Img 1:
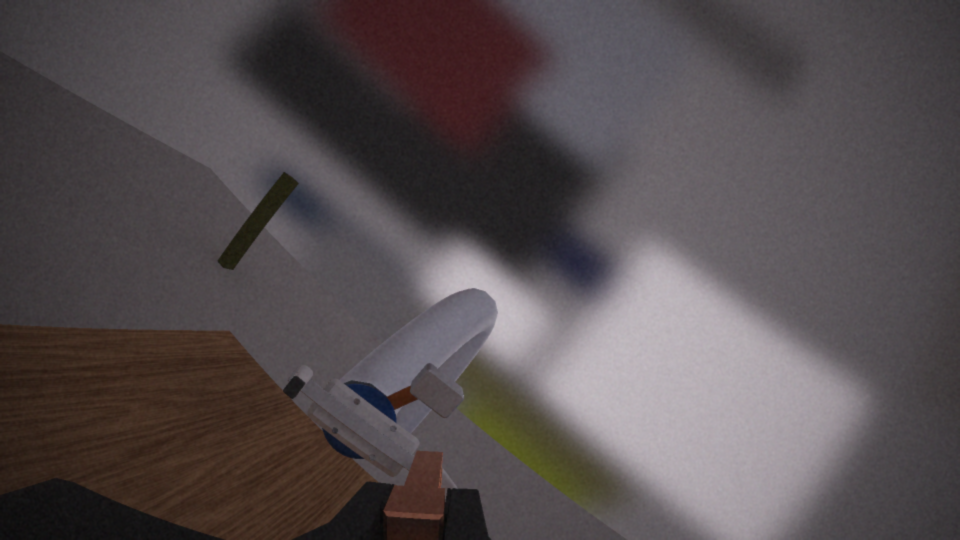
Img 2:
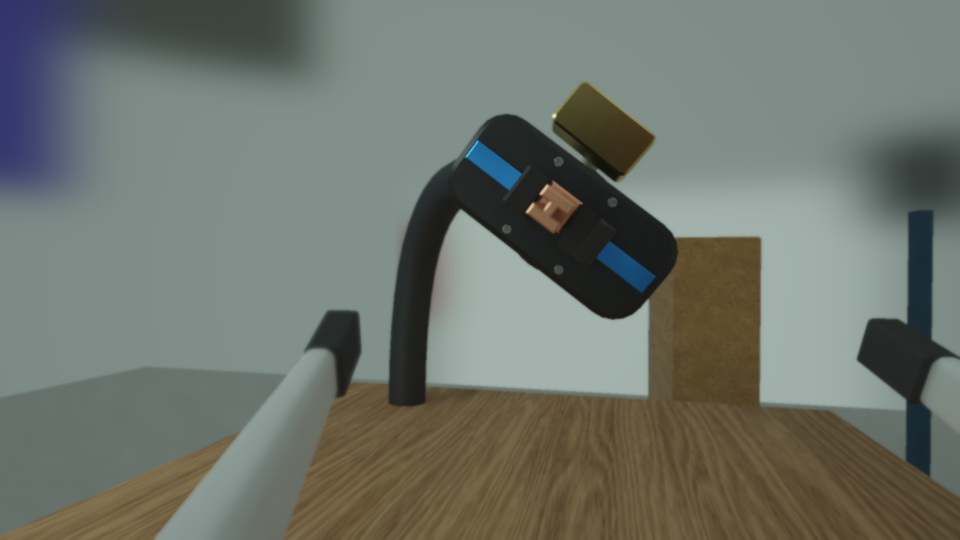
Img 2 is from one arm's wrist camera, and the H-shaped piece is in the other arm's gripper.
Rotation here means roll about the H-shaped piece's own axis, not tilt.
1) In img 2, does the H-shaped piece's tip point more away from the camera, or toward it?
toward
